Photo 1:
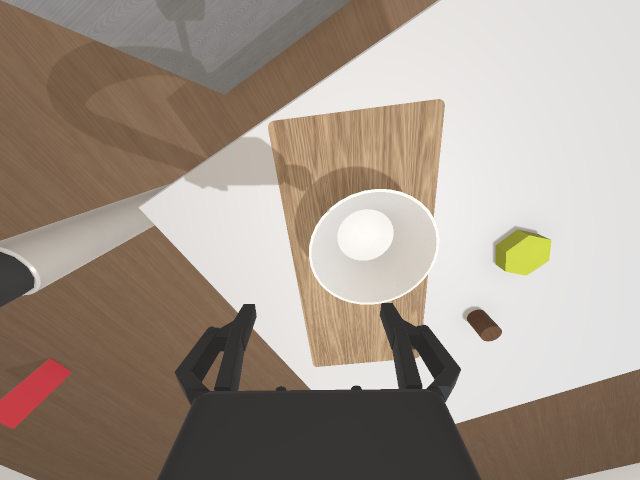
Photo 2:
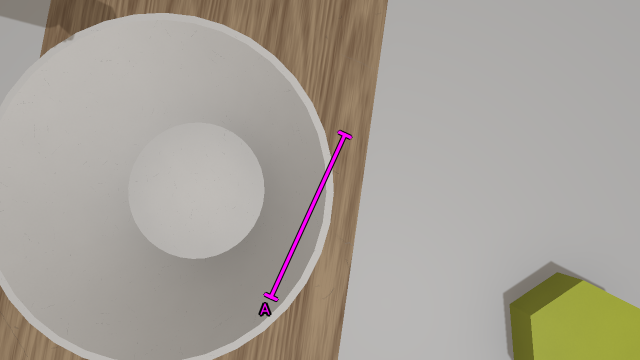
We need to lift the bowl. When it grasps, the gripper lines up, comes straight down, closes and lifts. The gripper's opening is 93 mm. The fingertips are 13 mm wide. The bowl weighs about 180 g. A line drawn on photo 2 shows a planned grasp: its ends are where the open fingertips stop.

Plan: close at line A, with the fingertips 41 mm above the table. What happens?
A finger hits the bowl on the way in.
